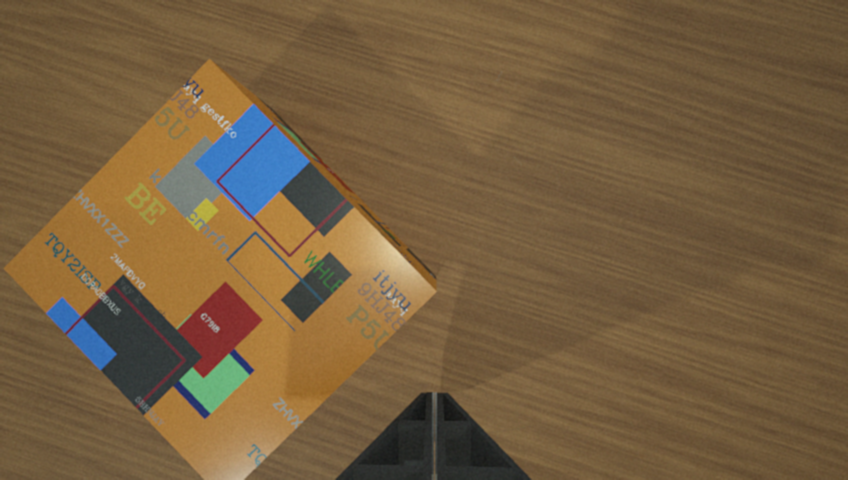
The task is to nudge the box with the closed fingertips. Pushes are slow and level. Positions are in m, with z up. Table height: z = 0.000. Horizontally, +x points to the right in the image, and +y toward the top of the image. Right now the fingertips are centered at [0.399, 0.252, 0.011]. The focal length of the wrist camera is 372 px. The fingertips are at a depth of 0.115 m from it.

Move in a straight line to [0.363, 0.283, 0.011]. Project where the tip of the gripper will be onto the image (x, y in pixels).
[317, 310]

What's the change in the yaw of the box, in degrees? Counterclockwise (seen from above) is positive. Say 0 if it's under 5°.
0

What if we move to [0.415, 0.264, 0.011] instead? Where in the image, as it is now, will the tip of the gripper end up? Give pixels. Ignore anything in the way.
[484, 373]

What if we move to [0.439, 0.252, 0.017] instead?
[572, 422]
